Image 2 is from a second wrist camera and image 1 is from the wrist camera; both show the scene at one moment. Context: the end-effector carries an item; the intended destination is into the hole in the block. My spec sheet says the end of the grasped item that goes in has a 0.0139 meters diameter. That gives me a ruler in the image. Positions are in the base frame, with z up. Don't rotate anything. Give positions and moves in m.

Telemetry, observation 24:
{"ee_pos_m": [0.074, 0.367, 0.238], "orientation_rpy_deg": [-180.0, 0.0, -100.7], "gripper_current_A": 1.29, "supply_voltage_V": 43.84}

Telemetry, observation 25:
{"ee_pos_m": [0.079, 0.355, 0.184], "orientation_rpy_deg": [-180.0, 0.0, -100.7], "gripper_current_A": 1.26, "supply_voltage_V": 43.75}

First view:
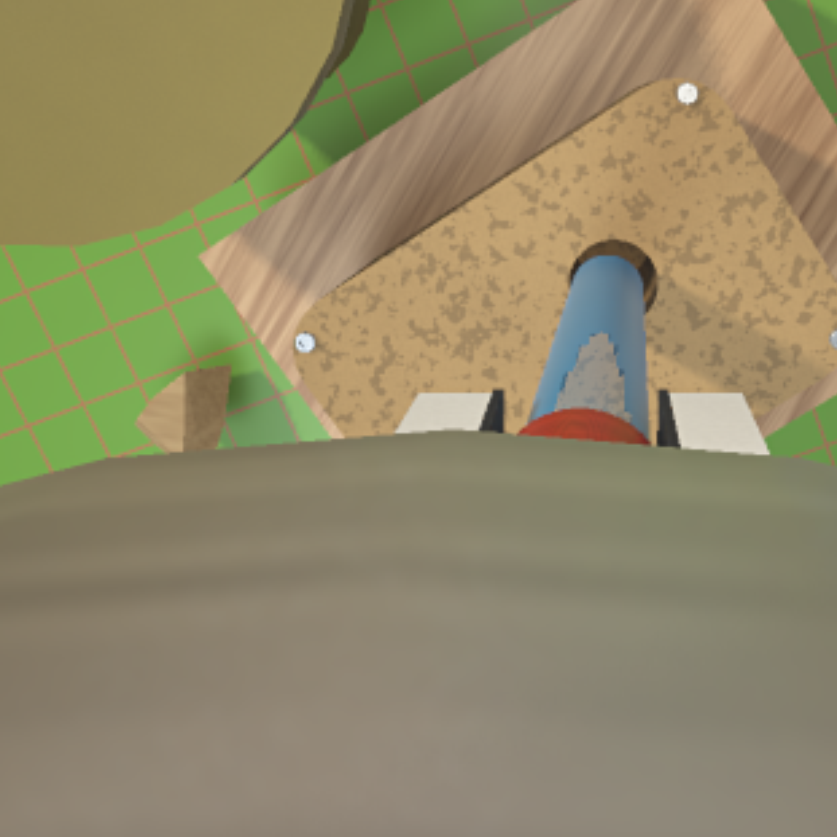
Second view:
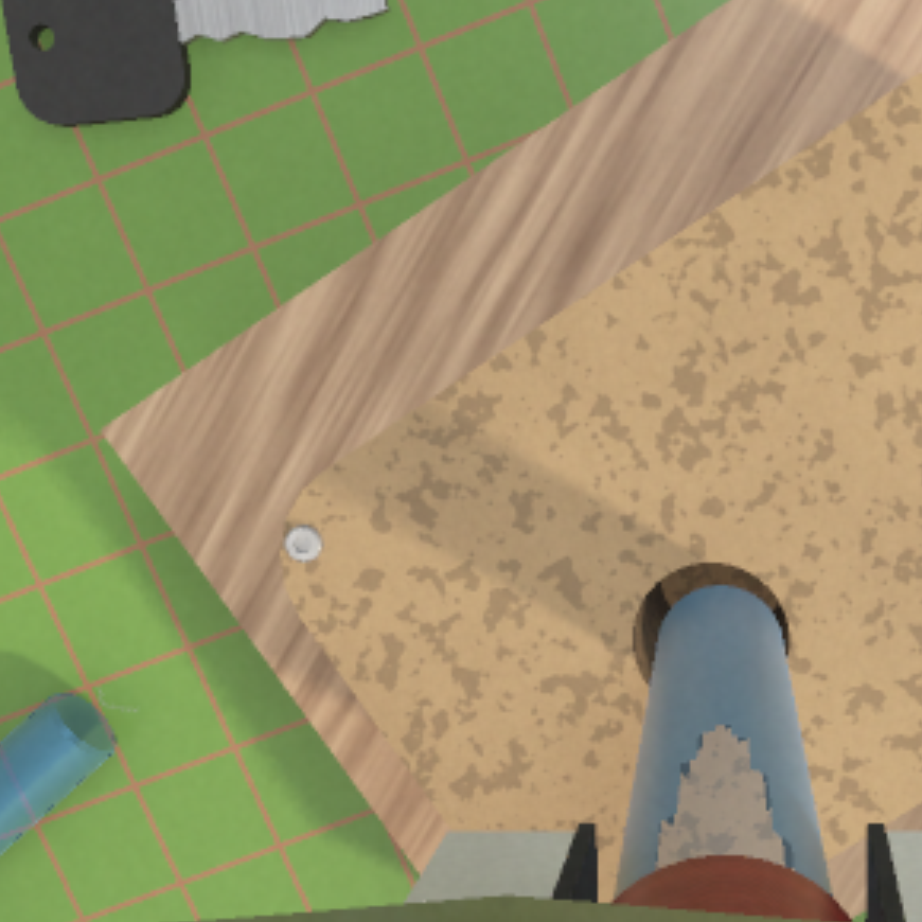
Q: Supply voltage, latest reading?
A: 43.75 V
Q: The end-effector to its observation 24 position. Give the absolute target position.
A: [0.074, 0.367, 0.238]
